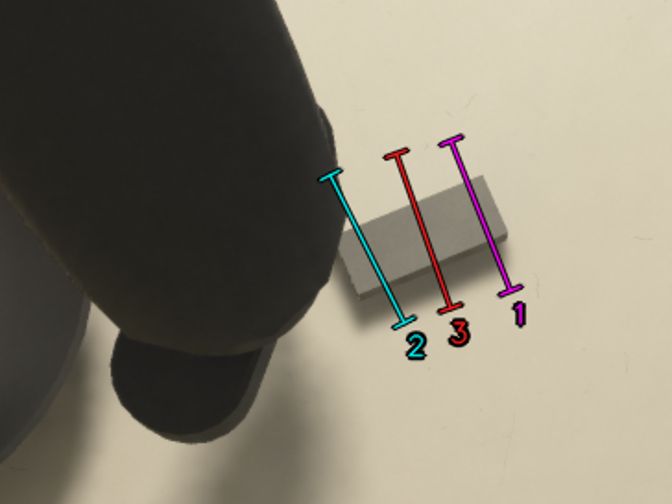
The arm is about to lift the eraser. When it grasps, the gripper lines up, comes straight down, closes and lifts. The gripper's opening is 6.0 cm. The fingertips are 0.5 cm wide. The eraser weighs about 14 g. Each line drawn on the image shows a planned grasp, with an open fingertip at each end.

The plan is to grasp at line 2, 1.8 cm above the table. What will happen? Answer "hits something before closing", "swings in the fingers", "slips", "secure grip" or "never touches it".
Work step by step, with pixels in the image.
Open fingertips: (330, 175) and (404, 322)
Way in: clear.
Between the pads: nothing. They close 0.5 cm short of it.
Answer: never touches it
